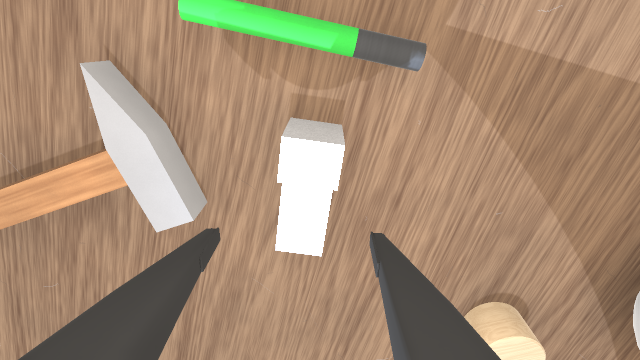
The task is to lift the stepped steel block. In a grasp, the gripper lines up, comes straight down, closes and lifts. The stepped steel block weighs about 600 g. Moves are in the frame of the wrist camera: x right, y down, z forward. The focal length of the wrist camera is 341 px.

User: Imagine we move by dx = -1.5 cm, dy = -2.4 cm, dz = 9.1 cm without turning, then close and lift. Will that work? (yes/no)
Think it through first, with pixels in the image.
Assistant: Open fingertips: (239, 171) and (324, 173)
Their height above the table: 2.9 cm
Way in: a finger hits the stepped steel block at (323, 188).
Answer: no

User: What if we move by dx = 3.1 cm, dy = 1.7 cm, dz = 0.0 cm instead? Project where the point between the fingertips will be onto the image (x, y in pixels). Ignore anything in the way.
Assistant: (383, 286)

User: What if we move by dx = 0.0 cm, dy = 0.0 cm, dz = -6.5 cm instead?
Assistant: (264, 302)

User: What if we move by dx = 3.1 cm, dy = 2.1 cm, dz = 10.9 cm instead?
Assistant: (353, 240)

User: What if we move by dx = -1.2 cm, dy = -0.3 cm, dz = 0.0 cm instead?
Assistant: (260, 226)

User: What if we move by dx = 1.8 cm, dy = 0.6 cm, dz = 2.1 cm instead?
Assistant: (342, 242)

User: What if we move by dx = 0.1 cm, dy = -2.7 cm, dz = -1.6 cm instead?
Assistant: (293, 153)

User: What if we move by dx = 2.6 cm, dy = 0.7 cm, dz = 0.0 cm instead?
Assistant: (369, 255)

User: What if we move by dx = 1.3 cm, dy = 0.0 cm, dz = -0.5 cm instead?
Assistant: (331, 238)
